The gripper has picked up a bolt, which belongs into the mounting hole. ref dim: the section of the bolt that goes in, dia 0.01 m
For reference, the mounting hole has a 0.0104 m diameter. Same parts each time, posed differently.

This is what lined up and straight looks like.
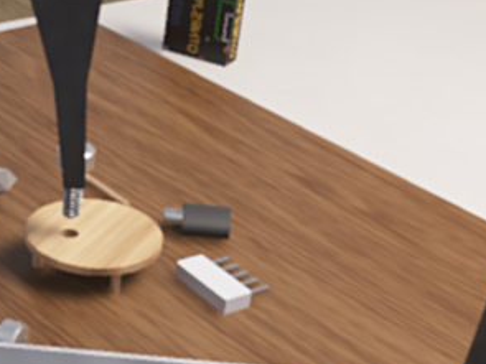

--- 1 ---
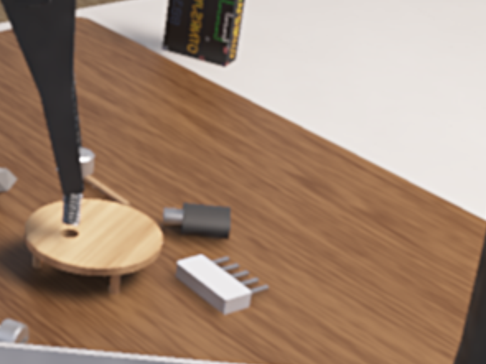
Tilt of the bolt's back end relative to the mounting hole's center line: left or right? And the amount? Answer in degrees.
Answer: 0°
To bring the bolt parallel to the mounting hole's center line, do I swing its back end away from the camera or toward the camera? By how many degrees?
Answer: Toward, 6°
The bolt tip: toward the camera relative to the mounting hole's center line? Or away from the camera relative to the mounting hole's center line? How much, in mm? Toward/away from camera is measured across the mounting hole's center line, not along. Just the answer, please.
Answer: Toward, 1.7 mm
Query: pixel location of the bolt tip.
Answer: (70, 222)

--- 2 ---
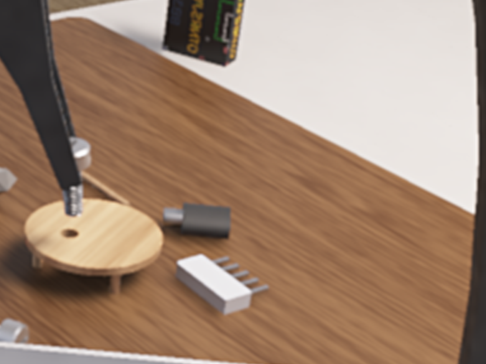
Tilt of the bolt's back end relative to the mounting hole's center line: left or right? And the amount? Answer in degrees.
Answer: Left, 6°
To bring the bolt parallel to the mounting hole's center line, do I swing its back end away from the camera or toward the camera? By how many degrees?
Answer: Away, 3°
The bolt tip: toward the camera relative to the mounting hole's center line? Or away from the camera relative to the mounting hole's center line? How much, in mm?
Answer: Toward, 10.2 mm
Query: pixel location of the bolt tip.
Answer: (73, 212)

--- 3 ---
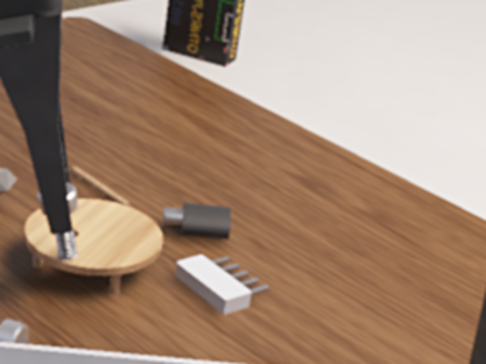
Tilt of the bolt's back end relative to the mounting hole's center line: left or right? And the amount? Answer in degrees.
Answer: Left, 13°
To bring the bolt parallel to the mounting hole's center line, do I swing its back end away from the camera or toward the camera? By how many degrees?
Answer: Away, 5°
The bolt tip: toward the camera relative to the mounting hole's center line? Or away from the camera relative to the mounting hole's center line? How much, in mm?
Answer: Toward, 24.5 mm
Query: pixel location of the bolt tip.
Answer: (68, 254)

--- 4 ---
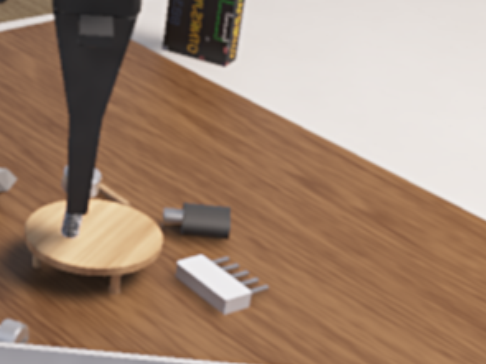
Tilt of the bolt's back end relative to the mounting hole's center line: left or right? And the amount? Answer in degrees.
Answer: Right, 6°
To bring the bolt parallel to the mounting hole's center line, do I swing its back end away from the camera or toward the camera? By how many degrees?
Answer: Away, 6°
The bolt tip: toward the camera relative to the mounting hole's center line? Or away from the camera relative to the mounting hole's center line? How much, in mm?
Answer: Toward, 3.7 mm
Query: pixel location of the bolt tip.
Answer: (69, 233)

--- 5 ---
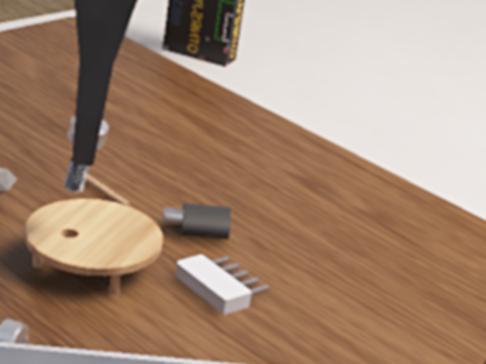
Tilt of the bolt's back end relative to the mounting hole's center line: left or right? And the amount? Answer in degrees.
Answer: Right, 9°
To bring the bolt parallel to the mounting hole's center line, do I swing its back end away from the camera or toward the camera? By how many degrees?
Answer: Away, 4°
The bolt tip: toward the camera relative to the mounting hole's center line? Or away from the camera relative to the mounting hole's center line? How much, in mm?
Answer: Away, 1.4 mm
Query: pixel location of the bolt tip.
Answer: (73, 187)

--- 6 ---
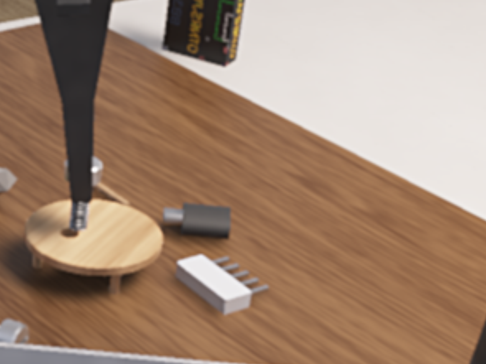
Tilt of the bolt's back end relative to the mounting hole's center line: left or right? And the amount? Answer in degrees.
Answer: 0°
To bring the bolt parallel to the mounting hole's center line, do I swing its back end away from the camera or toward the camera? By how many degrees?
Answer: 0°
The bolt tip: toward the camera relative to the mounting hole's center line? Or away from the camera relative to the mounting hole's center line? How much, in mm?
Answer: Away, 7.0 mm
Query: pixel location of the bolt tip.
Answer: (78, 227)

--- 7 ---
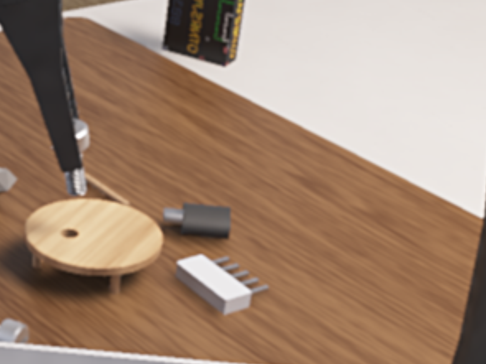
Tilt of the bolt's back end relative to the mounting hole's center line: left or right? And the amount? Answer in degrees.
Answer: Left, 10°
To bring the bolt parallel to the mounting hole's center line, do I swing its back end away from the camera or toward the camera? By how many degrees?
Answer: Away, 8°
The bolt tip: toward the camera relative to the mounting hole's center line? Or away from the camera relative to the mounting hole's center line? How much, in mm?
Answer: Away, 3.2 mm
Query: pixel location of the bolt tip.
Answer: (76, 191)
